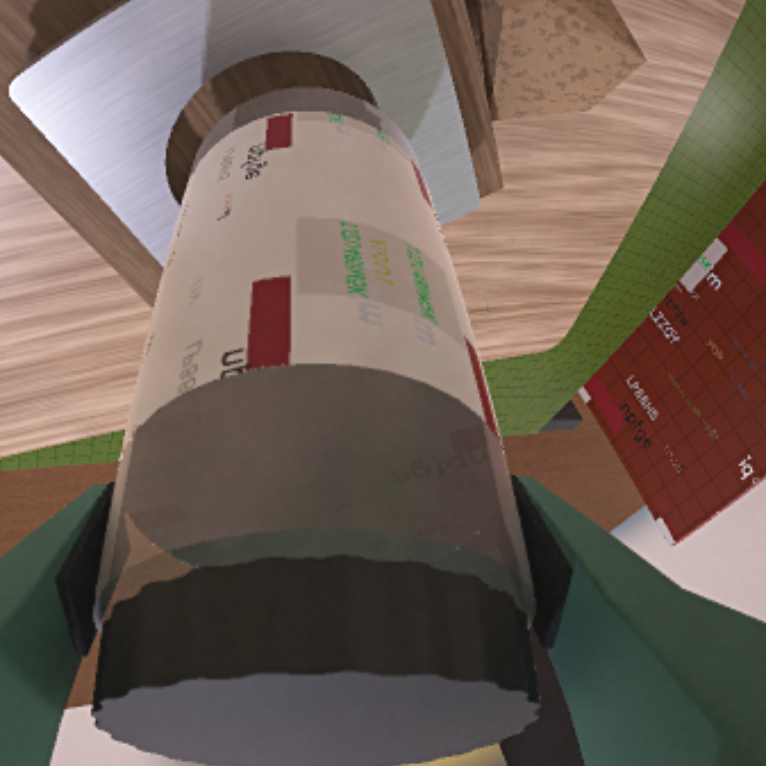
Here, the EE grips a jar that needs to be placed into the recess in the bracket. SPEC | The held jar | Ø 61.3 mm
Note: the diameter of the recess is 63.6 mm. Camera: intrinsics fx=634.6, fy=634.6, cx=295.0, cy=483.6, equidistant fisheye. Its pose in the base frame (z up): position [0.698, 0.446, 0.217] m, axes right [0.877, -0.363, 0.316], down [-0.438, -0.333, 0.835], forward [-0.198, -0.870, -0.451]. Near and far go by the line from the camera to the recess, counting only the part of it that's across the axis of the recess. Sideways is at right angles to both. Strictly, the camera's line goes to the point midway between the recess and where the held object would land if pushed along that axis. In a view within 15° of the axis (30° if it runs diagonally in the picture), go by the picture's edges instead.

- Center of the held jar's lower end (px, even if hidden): (305, 189)
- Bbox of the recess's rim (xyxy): [166, 52, 380, 239]
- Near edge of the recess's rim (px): (223, 70)
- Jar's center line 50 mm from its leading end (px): (308, 304)
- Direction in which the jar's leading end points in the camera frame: [0.00, -0.82, 0.57]
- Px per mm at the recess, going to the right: 3.5
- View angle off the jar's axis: 29°
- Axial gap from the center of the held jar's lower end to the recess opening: 17 mm
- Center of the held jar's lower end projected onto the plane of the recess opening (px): (286, 159)
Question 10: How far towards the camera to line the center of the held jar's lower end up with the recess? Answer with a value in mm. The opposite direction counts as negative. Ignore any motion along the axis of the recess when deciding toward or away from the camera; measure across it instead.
4
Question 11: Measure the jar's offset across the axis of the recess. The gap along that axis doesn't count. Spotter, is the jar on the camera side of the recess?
No
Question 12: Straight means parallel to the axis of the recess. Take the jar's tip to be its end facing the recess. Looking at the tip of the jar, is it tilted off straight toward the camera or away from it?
Away
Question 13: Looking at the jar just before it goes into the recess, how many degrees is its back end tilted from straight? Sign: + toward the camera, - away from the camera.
+14°
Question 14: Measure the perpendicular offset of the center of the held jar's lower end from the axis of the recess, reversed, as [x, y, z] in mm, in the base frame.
[-1.3, 3.7, 0.0]
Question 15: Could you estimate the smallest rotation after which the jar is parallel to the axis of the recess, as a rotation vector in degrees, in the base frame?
[13, 14, 0]
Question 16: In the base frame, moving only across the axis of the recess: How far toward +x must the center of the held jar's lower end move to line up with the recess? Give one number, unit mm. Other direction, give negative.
-1
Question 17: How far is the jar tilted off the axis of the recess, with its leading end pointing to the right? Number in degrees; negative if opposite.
14
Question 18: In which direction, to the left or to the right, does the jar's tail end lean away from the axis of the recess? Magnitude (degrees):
Left, 14°
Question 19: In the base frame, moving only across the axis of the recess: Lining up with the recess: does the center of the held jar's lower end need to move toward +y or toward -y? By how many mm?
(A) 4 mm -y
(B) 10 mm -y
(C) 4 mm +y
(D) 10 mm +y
C
